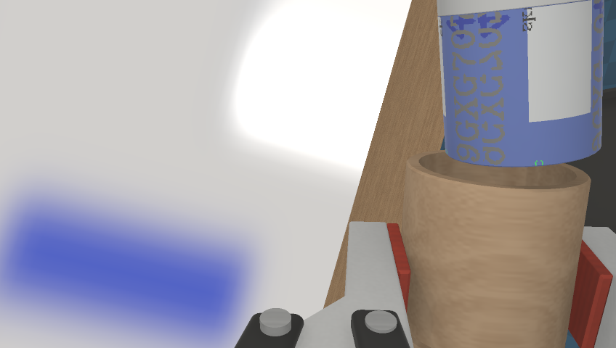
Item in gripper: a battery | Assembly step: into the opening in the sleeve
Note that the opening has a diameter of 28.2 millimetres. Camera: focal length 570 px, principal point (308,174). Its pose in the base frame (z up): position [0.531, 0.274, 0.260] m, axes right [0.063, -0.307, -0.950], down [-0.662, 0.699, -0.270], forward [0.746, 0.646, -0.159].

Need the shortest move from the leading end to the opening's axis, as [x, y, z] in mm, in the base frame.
[3.7, 2.7, 2.1]
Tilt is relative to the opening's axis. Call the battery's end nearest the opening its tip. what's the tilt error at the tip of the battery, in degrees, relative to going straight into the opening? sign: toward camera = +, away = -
-4°
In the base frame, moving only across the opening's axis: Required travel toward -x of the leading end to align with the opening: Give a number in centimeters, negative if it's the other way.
-0.4
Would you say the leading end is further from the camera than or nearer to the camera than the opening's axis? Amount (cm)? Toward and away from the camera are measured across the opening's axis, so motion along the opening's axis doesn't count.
nearer, 0.3 cm
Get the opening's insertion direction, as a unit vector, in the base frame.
[-0.47, 0.84, -0.27]
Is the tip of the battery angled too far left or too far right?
Too far right
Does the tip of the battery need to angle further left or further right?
Further left
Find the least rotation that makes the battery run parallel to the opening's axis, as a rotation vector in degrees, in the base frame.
[7, 4, 1]
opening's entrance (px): (494,166)
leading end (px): (519,148)
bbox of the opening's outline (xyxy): [418, 151, 576, 186]
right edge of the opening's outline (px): (576,174)
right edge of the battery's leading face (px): (600,146)
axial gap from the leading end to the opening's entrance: 0.4 cm
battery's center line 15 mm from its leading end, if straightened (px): (530,63)
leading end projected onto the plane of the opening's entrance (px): (516,172)
